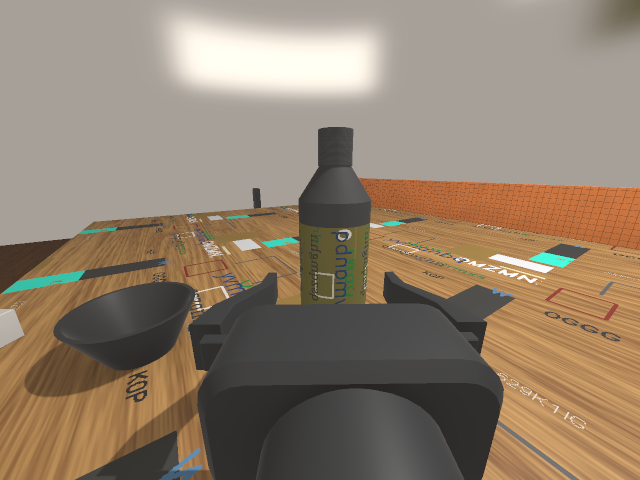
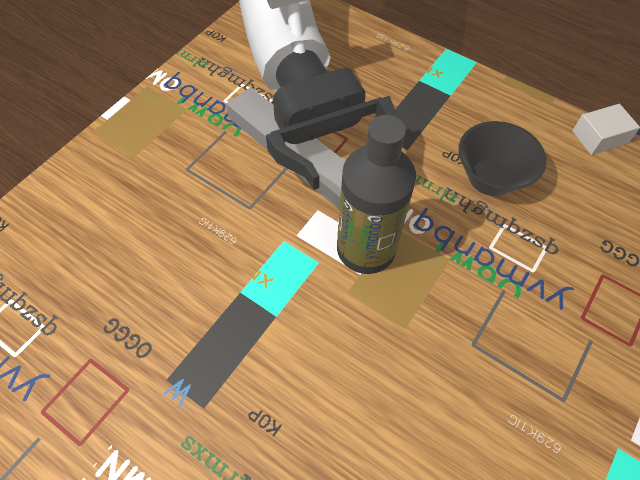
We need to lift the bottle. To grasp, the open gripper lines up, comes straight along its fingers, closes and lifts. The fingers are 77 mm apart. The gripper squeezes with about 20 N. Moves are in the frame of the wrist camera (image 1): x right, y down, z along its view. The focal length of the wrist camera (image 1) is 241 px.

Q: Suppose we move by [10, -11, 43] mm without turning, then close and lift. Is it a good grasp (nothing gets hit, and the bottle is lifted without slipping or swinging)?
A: Yes
